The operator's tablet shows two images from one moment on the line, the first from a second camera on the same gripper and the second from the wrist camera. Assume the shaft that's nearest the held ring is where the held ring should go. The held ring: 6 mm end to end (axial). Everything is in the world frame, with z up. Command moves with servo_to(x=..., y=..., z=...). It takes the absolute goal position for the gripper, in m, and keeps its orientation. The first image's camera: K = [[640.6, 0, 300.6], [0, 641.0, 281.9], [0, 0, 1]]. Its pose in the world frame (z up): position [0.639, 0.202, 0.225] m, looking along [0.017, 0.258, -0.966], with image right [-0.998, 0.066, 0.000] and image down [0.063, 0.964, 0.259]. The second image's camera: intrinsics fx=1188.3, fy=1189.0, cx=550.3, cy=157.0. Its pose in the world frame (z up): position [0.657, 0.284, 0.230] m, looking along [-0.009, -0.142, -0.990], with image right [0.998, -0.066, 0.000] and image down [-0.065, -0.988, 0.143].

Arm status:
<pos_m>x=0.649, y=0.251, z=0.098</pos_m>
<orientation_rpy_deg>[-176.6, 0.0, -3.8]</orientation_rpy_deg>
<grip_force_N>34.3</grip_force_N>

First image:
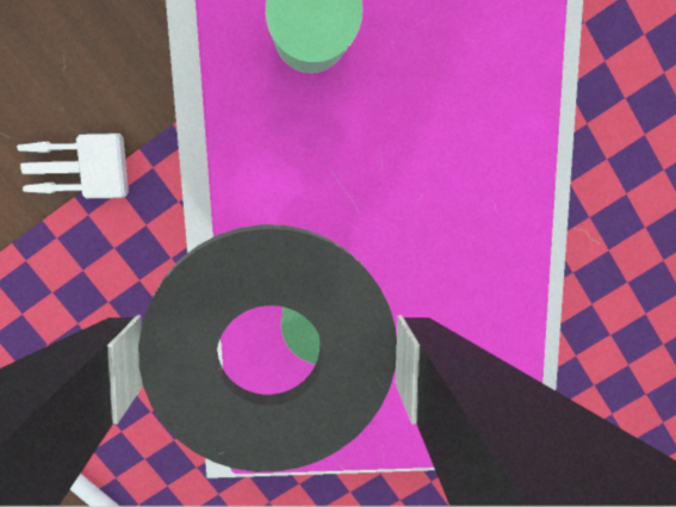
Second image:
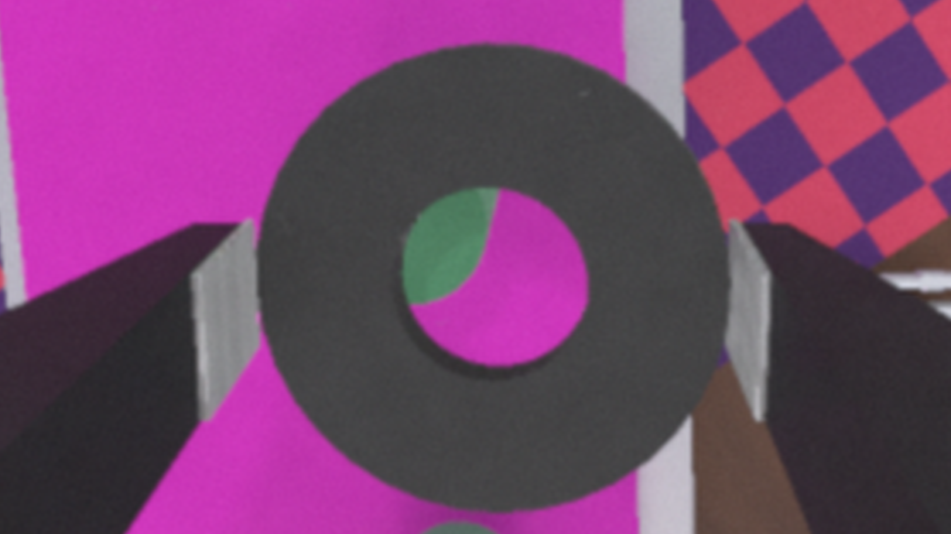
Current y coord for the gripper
0.251 m
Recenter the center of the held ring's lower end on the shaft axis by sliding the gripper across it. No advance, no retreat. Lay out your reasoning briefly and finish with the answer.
Now at x=0.649, y=0.251, z=0.098
Move by x=-0.012, y=0.002, z=0.000
x: 0.649 - 0.012 = 0.637
y: 0.251 + 0.002 = 0.253
z: 0.098 + 0.000 = 0.098
Answer: servo_to(x=0.637, y=0.253, z=0.098)
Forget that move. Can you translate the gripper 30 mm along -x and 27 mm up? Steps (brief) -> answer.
Now at x=0.649, y=0.251, z=0.098
Move by x=-0.030, y=0.000, z=0.027
x: 0.649 - 0.030 = 0.619
y: 0.251 + 0.000 = 0.251
z: 0.098 + 0.027 = 0.125
Answer: servo_to(x=0.619, y=0.251, z=0.125)
